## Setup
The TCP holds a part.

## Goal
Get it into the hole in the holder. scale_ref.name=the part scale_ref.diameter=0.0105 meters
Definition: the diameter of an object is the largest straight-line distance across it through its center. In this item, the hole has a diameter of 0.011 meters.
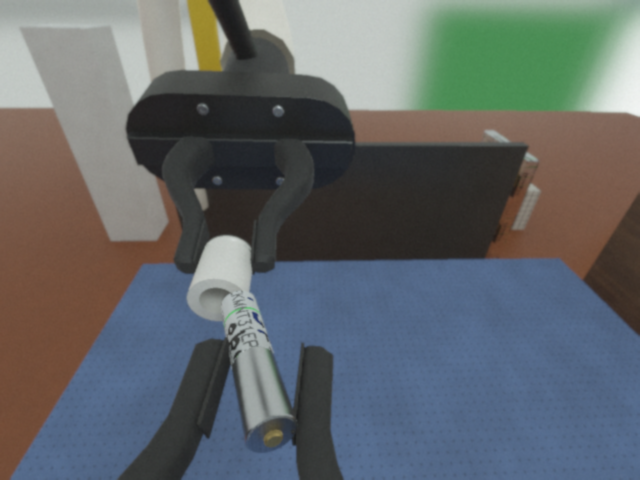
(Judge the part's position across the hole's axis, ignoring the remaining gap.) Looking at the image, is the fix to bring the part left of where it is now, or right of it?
The fix is to bring it left.
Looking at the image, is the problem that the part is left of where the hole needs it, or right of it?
It's right of it.
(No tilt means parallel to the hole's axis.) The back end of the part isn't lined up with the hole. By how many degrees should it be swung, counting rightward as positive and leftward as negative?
-13.6°
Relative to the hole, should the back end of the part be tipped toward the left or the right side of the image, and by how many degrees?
Toward the left side, 13.6 degrees
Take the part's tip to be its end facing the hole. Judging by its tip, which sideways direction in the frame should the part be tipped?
Right
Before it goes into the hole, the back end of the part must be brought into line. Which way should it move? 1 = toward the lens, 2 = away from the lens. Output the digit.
2
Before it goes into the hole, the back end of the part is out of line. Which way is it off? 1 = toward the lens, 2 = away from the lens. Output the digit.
1
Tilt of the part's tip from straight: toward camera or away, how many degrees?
Away, 12.5°
